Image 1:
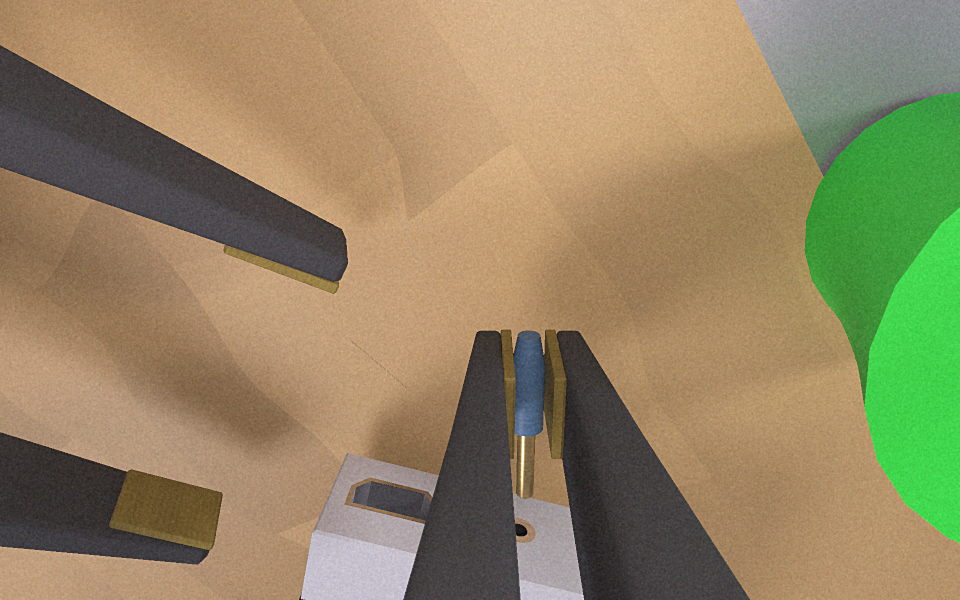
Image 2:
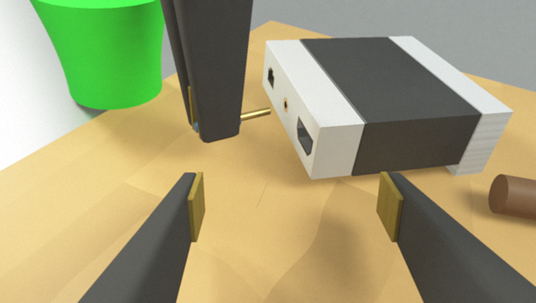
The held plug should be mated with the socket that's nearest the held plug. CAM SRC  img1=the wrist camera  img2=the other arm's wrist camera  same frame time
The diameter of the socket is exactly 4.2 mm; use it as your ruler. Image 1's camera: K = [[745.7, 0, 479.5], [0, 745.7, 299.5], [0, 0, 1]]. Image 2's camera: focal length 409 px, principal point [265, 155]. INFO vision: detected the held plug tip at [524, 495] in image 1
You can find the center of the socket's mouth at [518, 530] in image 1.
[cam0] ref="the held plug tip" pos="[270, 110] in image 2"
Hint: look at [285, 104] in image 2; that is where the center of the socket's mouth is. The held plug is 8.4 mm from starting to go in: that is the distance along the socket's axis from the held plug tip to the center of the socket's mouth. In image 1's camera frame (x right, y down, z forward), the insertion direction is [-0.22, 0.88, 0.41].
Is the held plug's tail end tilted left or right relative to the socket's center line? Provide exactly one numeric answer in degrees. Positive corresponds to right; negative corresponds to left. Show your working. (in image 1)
Tip at [524, 495]
30 mm back along its center line: [527, 379]
If it were straight, that would be at [559, 385]
The difference has a component of 32.3 px left
At about 4.7 px/mm, that's 32.3 / 4.7 = 6.9 mm
Its tail end leans asin(6.9 / 30) = 13° that way, so its tip points right
Answer: -13

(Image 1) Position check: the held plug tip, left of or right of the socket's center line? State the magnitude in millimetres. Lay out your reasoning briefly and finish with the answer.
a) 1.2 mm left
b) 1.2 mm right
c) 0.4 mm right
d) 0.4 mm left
Tip at [524, 495], socket at [518, 530]
Gap along the axis ≈ 8.4 mm
Pushed straight in, it lands at [515, 522]
Its miss has a component of 5.0 px left
Scale that way ≈ 4.33 px/mm
Offset = 5.0 / 4.33 = 1.2 mm
Answer: a

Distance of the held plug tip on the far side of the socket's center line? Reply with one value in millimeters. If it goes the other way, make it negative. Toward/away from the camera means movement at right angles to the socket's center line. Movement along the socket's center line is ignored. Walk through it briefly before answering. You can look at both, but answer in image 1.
Image 1: tip at [524, 495], socket at [518, 530]
Image 2: tip at [270, 110], socket at [285, 104]
Let g be the gap along the axis, d the offset away from image 1's camera, and s the offset to the right in image 1
s ≈ -1.1 mm
In image 1 it looks 7.8 mm out along the axis: 0.77 g + 0.64 d = 7.8
In image 2 it looks 2.3 mm across the axis (down is positive): 0.75 d - 0.66 s = 2.3
Solving: g = 8.4 mm, d = 2.1 mm
Answer: 2.1
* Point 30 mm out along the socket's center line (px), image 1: [552, 424]
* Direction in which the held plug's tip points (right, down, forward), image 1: [0.00, 0.93, 0.37]
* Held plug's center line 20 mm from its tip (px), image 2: [234, 118]
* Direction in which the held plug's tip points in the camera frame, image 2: [0.89, -0.25, 0.39]
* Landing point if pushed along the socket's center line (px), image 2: [285, 109]

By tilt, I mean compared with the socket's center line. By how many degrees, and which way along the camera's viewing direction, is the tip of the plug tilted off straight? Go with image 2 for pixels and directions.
10° away from the camera

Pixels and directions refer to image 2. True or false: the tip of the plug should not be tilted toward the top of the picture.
True

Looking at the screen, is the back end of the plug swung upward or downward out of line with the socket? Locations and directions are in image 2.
downward

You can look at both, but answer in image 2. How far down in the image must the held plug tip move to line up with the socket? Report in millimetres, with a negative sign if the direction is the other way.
-2.3
